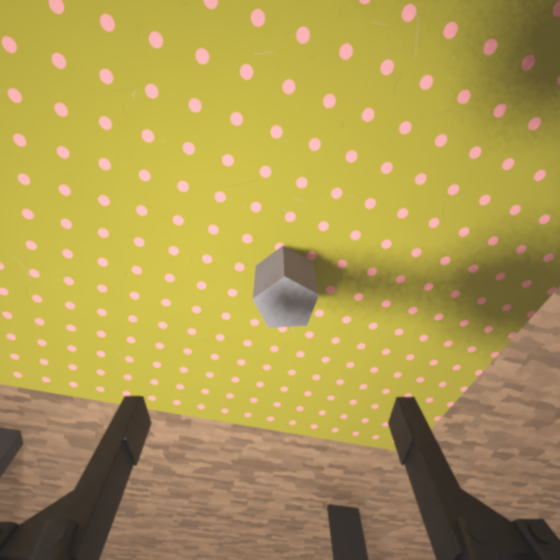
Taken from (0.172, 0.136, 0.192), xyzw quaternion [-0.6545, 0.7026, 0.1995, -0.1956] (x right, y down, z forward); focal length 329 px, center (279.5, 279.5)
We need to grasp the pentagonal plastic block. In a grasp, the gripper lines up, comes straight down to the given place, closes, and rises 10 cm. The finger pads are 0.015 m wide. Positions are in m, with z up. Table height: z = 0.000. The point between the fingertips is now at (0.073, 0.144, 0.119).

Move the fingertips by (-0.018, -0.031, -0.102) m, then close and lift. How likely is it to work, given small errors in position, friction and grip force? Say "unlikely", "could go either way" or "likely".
could go either way

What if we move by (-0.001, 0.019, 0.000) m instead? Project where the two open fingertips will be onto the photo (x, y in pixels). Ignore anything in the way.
(96, 414) and (338, 414)

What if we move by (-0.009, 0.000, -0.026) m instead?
(173, 369) and (371, 369)
